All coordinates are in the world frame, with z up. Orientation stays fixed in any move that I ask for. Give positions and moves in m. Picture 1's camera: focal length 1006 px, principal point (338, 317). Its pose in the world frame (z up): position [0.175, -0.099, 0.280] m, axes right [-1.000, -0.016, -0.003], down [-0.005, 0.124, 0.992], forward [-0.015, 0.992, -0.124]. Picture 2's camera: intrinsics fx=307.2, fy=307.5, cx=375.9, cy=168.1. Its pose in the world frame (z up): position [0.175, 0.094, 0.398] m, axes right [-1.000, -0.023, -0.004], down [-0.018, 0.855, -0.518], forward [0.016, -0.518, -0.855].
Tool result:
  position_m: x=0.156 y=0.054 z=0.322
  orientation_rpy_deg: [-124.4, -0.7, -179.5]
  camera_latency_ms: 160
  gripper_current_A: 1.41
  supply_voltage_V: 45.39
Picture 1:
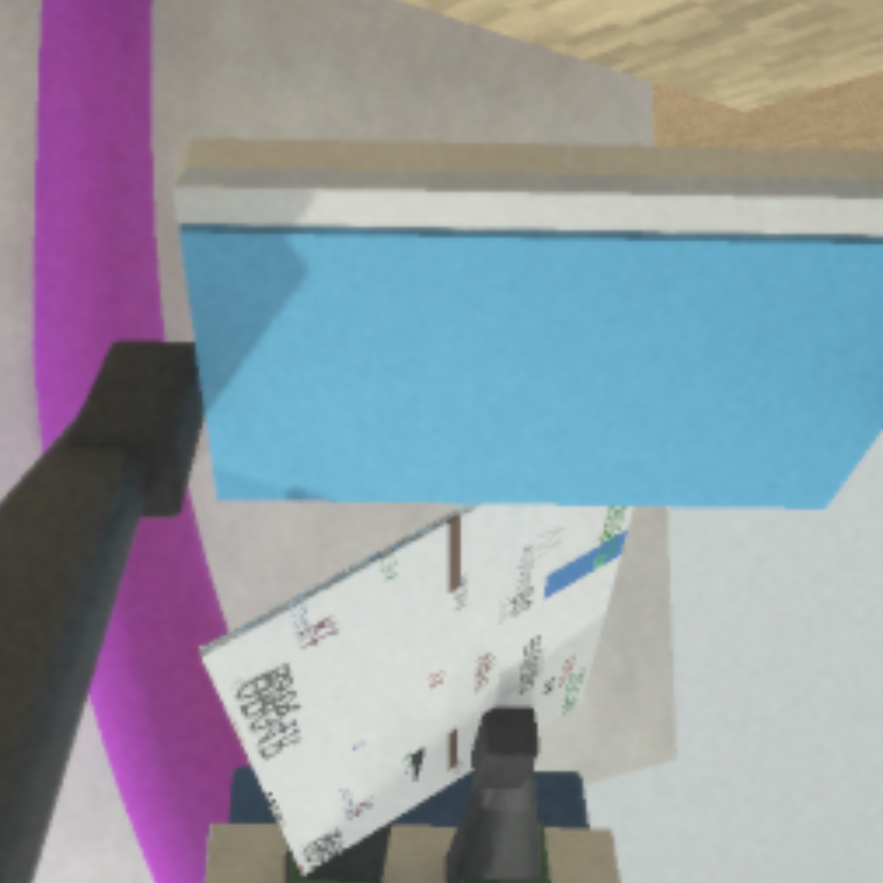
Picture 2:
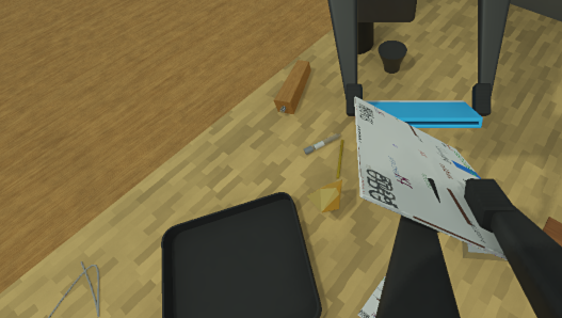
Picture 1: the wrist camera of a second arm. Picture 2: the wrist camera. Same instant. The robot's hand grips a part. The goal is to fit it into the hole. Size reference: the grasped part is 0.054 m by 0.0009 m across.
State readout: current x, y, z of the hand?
x=0.156 y=0.054 z=0.322
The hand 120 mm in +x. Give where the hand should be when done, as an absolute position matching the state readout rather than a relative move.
x=0.276 y=0.054 z=0.322
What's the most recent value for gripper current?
1.41 A
